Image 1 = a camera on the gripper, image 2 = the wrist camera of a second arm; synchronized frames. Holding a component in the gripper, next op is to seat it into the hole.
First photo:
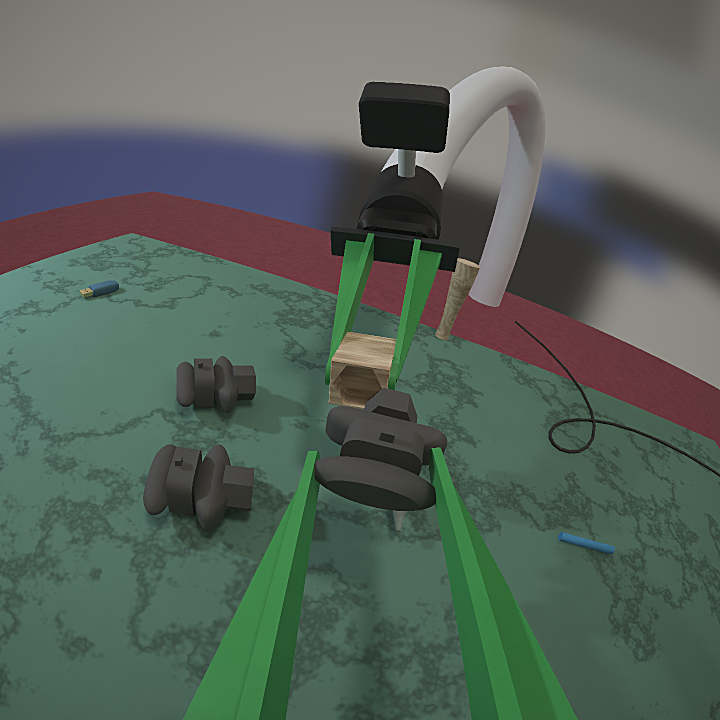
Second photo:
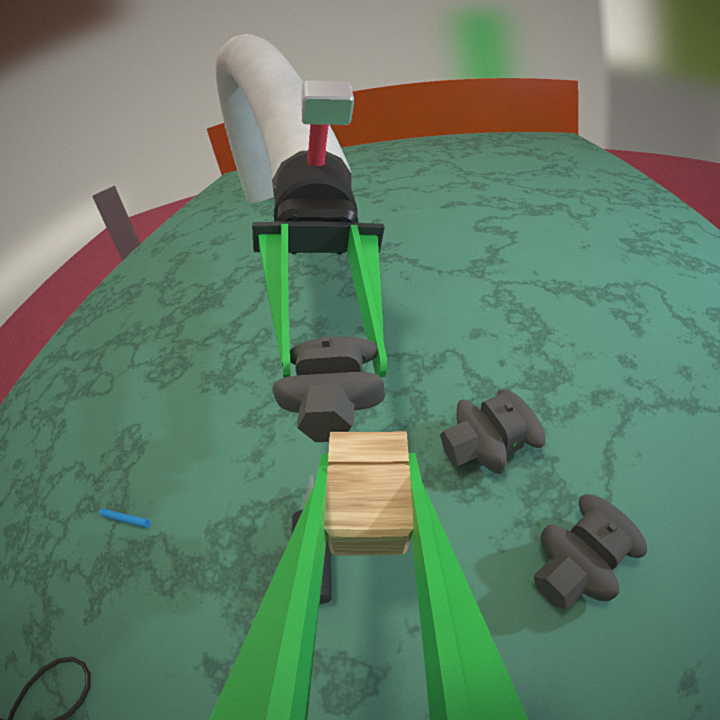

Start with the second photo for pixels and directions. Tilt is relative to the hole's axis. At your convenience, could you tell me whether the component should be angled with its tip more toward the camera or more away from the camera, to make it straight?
Away

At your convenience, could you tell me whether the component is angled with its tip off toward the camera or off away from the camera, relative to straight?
Toward

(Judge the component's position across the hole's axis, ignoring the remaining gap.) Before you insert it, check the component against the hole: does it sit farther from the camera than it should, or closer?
Farther

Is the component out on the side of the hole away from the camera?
Yes

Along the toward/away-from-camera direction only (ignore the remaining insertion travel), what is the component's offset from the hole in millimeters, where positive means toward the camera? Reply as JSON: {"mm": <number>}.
{"mm": -2.5}

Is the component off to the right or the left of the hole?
It's off to the left.

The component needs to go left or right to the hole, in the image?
Right

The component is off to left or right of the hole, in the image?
Left
